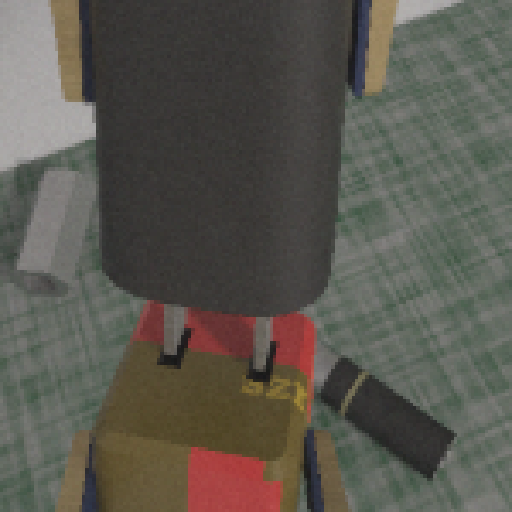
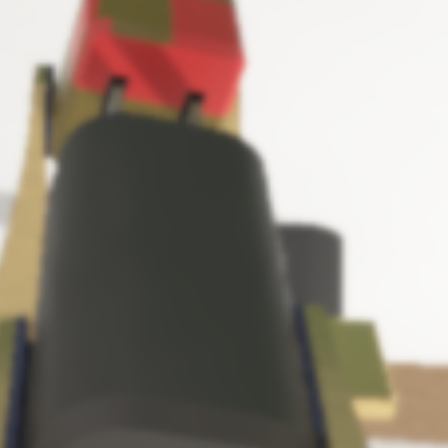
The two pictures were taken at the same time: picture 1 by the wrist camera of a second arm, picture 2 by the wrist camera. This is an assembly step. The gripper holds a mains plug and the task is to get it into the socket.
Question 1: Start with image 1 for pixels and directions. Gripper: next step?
It's lined up and straight, so push it straight in.
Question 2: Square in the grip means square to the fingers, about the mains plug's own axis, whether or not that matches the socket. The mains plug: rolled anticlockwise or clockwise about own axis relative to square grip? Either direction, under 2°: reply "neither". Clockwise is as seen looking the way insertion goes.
clockwise
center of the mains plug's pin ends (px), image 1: (218, 347)
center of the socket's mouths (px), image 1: (218, 353)
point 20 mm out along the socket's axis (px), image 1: (220, 236)
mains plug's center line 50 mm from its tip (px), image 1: (224, 24)
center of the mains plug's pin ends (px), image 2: (152, 108)
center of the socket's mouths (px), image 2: (152, 103)
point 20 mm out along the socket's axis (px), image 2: (156, 196)
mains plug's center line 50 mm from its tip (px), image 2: (164, 399)
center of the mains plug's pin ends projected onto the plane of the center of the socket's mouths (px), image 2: (152, 104)
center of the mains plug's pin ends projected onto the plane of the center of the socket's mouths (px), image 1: (218, 353)
